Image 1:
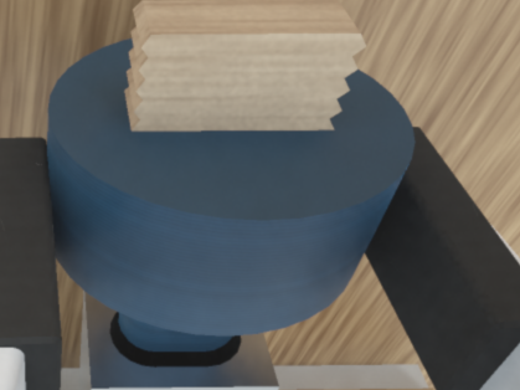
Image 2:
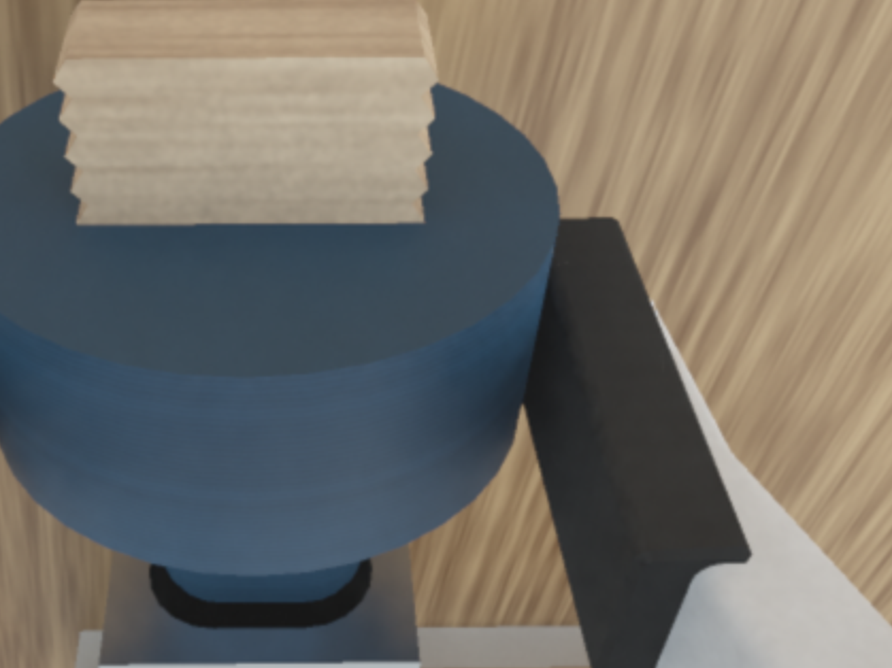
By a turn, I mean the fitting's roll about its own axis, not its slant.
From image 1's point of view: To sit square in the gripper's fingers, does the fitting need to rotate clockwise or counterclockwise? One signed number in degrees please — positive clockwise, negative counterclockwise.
-2
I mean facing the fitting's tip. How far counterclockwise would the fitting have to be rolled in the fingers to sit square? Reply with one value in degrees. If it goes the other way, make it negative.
-2
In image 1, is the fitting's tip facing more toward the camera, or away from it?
Away
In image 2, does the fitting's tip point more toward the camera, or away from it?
Away
